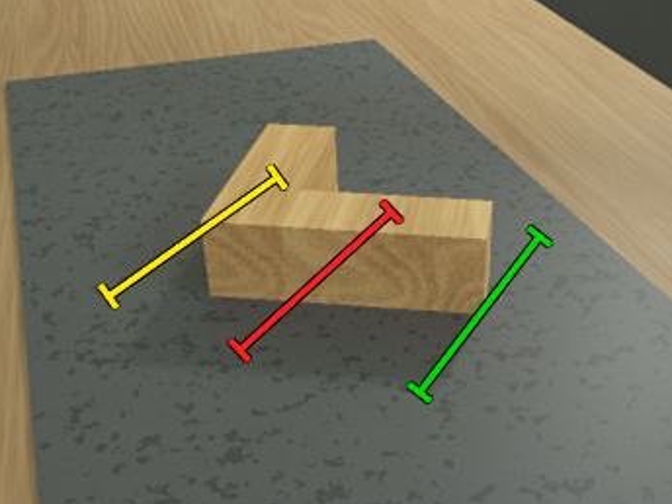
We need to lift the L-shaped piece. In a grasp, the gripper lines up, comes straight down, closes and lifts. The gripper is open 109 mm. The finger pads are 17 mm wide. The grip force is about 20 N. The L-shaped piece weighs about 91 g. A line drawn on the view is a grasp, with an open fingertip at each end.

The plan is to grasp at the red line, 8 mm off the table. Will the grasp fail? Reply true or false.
false
